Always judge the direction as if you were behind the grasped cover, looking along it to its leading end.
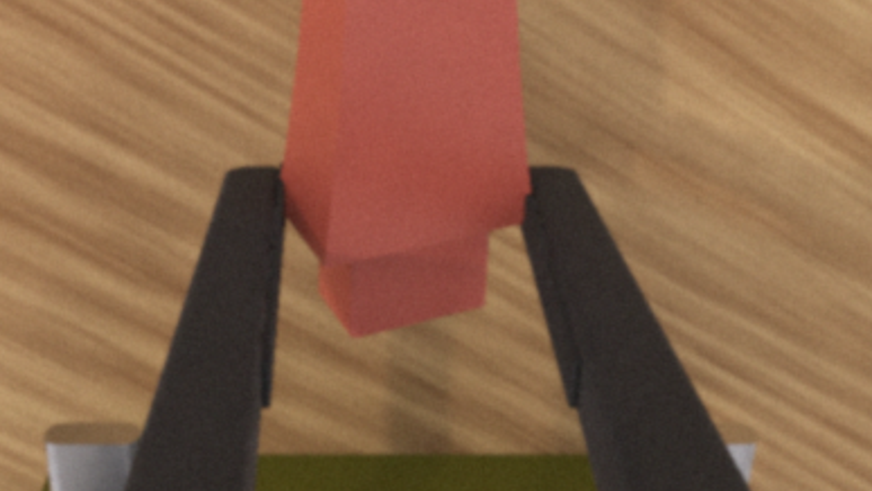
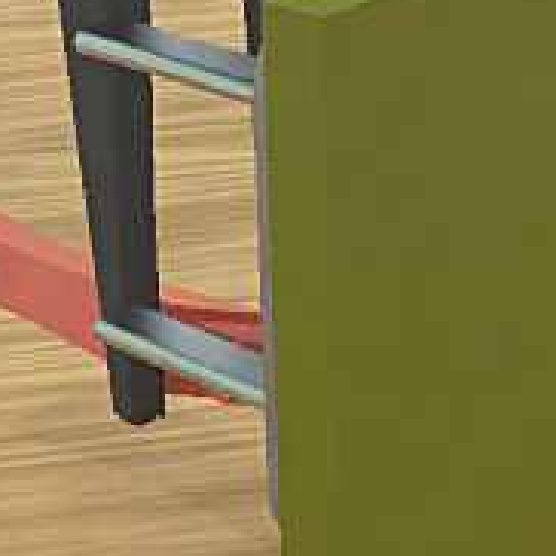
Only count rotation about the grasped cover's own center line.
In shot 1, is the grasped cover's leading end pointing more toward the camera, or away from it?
away
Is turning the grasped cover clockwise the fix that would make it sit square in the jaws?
yes
